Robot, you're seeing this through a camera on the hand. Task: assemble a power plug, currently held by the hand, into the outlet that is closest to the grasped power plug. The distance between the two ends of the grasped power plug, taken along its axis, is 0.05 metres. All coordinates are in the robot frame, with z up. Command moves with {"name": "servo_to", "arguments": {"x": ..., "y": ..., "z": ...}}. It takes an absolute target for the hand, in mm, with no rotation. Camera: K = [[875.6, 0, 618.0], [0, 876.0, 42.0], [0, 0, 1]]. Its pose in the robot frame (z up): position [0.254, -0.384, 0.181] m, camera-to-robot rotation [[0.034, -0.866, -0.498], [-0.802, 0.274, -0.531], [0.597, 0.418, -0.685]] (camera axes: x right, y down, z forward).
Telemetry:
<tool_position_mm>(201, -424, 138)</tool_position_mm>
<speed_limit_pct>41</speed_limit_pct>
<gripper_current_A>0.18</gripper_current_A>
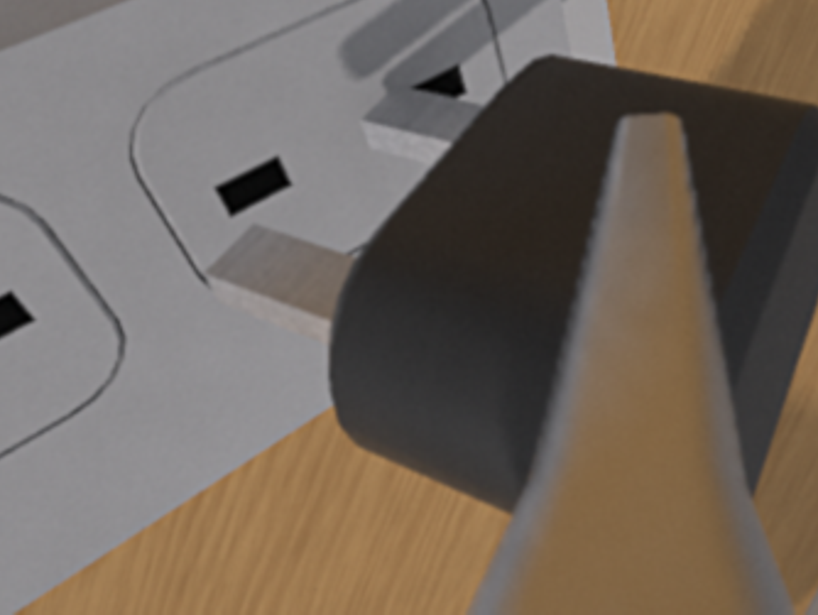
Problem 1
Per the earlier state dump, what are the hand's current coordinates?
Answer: (201, -424, 138)
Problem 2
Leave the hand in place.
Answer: {"name": "servo_to", "arguments": {"x": 201, "y": -424, "z": 138}}
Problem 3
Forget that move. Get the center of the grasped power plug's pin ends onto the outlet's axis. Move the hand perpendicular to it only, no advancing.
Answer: {"name": "servo_to", "arguments": {"x": 200, "y": -431, "z": 138}}
